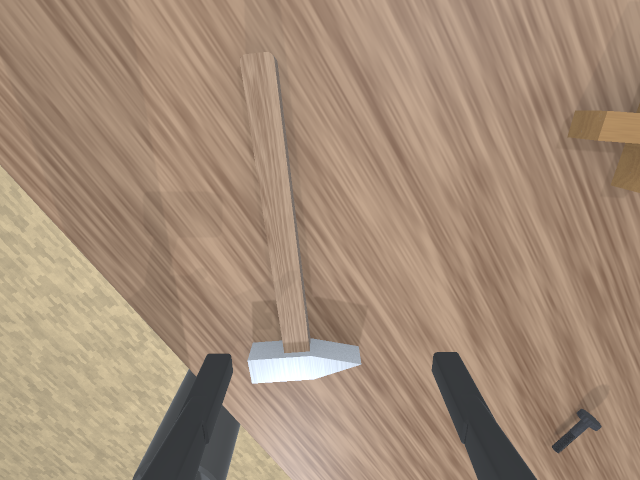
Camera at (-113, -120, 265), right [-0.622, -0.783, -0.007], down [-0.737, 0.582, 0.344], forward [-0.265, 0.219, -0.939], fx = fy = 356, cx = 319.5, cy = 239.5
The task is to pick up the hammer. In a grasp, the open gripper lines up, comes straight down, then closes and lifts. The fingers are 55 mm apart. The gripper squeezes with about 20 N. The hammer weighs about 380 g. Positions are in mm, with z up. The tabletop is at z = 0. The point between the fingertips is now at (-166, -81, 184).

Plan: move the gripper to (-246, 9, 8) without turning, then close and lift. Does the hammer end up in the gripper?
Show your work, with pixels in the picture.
Open fingertips: (268, 338) and (333, 338)
Their height above the table: 8 mm
Way in: clear.
The fingers overlap it by 10 mm from their tips.
Width at the pads: 21 mm
Once gripped, the pads press on it head-on.
Weight: about 380 g
Center of mass: (293, 342), 3 mm horizontally from the middle of where it's gripped
The pads can hold that.
Answer: Yes
